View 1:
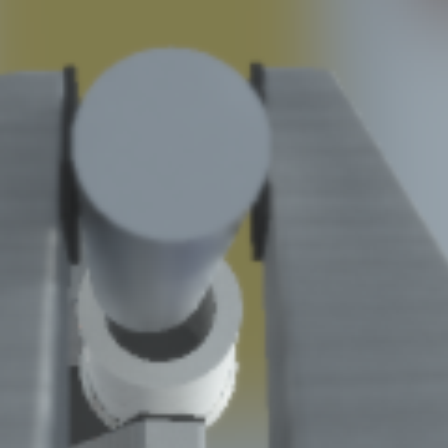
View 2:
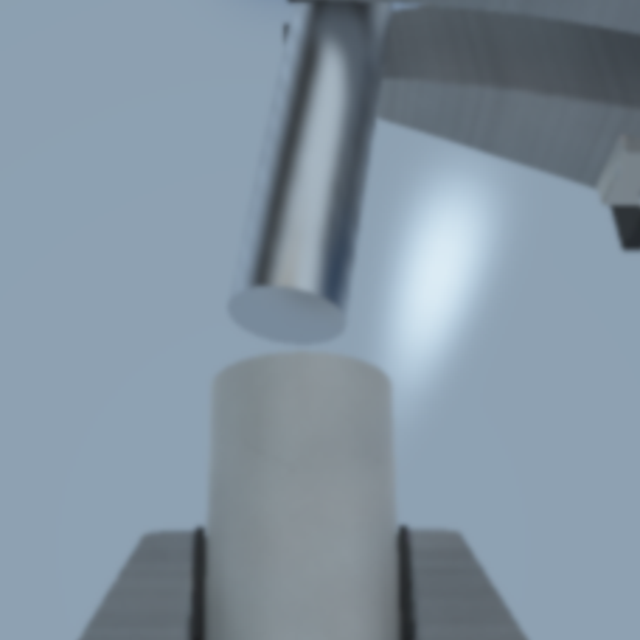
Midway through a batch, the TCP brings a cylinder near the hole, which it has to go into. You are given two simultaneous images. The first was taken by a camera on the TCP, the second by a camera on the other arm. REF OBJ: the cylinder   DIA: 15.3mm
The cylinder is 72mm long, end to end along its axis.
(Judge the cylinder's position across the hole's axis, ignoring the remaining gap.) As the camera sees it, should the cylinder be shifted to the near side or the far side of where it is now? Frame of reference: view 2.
the far side

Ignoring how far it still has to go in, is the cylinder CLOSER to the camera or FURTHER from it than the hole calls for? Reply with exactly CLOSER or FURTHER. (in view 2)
CLOSER

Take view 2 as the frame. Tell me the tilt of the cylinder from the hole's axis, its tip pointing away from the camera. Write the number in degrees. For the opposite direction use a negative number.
-1

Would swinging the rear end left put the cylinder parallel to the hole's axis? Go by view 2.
Yes

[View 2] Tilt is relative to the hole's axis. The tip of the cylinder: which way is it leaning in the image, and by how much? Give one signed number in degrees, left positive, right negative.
9°
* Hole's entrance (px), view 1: (159, 307)
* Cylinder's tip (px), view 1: (148, 274)
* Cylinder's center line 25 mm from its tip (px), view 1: (154, 243)
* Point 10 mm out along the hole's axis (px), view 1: (160, 287)
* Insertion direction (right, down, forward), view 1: [-0.04, 0.43, 0.90]
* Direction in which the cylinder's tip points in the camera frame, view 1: [-0.06, 0.29, 0.96]
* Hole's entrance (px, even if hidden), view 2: (301, 389)
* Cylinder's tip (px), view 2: (286, 316)
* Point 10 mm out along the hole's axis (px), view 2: (301, 319)
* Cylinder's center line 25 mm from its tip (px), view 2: (314, 164)
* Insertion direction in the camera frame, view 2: [0.00, 0.97, -0.23]
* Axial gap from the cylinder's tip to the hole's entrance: 9.6 mm
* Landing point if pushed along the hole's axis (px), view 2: (286, 385)
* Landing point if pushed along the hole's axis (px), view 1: (148, 294)
